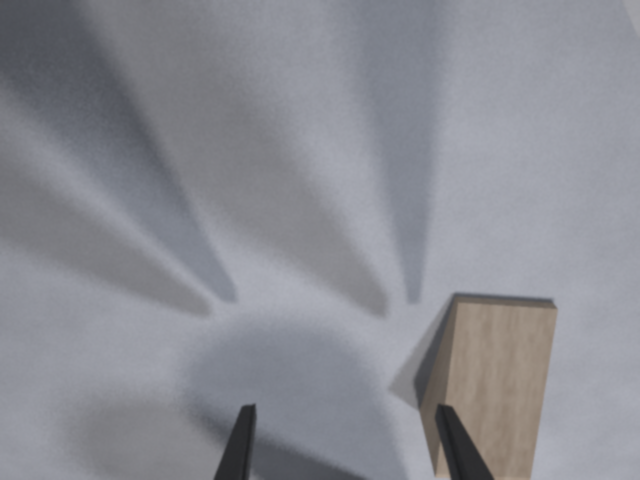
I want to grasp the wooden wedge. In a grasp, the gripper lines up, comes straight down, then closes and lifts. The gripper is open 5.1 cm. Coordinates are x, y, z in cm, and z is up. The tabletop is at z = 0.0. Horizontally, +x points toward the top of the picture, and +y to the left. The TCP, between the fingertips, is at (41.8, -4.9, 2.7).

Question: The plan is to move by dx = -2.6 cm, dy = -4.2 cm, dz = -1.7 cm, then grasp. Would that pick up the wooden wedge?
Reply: Yes.

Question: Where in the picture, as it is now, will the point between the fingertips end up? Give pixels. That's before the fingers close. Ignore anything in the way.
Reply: (461, 418)
